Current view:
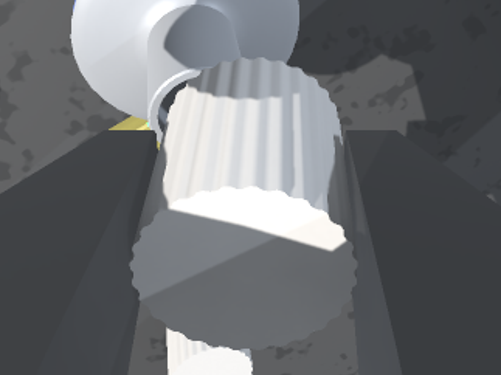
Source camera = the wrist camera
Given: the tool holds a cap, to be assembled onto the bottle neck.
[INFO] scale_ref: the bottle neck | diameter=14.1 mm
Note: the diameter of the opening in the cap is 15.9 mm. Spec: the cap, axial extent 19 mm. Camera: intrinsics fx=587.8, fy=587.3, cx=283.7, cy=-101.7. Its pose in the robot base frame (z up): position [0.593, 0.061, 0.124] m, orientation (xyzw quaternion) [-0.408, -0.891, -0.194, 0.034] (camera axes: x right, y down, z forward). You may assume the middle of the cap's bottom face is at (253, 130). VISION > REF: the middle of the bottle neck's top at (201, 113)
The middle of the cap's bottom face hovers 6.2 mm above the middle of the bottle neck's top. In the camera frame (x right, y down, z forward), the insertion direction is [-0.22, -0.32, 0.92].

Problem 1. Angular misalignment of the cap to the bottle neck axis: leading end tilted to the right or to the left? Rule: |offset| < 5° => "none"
Right
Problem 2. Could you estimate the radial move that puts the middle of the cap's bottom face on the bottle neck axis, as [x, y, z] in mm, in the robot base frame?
[5.0, -3.6, 0.0]
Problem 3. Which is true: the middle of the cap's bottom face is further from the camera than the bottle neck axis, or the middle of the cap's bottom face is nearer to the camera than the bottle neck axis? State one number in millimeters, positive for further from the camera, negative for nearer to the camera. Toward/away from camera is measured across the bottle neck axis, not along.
-0.5
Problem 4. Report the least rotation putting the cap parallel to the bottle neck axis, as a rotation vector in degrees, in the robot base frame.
[-8, -9, 0]
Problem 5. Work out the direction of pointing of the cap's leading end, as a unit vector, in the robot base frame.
[-0.16, 0.15, -0.98]
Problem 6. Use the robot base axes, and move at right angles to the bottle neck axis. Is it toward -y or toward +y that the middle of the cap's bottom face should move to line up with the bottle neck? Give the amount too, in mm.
-y, 3.6 mm
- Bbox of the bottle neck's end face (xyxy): [147, 68, 253, 155]
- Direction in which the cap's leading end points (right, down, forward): [0.00, -0.34, 0.94]
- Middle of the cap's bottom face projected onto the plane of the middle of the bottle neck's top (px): (245, 98)
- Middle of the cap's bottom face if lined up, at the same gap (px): (206, 145)
